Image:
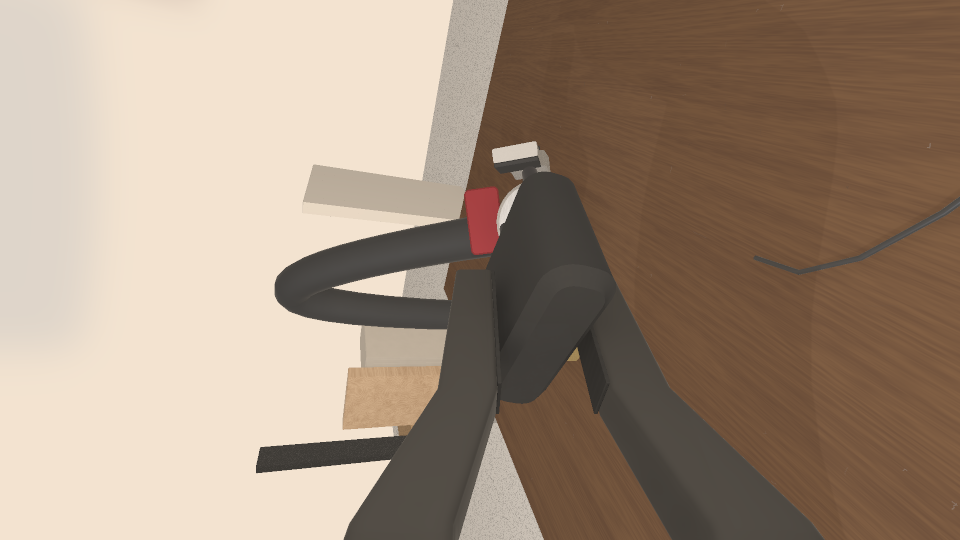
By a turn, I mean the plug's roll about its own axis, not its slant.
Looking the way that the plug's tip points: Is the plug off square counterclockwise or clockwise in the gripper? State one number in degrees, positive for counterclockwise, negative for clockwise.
-16
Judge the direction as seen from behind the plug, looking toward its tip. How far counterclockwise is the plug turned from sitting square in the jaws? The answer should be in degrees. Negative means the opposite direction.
-16
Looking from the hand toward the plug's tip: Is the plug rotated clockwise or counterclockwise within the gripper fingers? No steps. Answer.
clockwise
